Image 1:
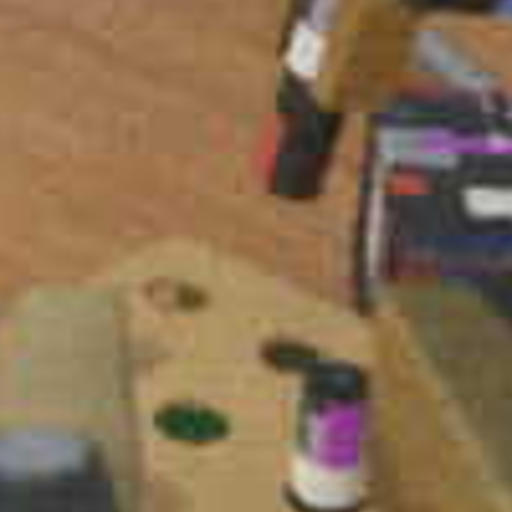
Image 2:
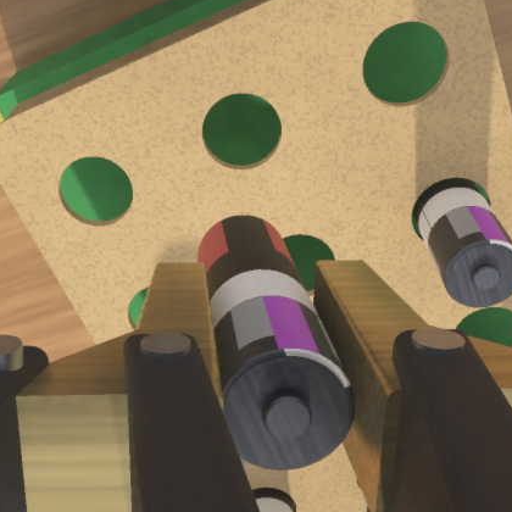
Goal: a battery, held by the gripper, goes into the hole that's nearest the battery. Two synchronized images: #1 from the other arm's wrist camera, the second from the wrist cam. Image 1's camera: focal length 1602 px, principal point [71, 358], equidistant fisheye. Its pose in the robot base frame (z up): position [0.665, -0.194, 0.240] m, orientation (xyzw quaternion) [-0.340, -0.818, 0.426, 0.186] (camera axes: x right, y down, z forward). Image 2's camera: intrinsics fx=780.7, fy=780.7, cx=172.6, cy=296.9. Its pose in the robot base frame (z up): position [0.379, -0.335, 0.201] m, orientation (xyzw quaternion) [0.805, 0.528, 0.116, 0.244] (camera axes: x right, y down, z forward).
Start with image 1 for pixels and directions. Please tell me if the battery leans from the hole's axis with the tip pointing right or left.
Left

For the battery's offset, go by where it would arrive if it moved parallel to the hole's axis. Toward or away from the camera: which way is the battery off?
Toward the camera

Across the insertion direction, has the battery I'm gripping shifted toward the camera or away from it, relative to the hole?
It has shifted toward the camera.

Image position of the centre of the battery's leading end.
[287, 185]

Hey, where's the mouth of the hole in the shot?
[296, 353]

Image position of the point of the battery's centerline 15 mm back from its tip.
[307, 120]

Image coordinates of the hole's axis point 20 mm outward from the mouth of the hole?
[304, 274]

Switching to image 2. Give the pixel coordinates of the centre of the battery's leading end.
[241, 256]

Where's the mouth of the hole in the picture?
[241, 132]

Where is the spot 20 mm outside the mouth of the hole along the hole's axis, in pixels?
[242, 169]

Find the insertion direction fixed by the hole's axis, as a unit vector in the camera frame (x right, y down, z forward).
[0.07, -0.52, 0.85]

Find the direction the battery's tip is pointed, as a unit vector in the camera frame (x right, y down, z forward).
[-0.01, -0.37, 0.93]

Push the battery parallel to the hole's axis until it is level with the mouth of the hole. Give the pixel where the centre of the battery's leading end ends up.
[240, 161]

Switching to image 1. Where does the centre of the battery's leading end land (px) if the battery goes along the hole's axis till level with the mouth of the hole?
[270, 359]
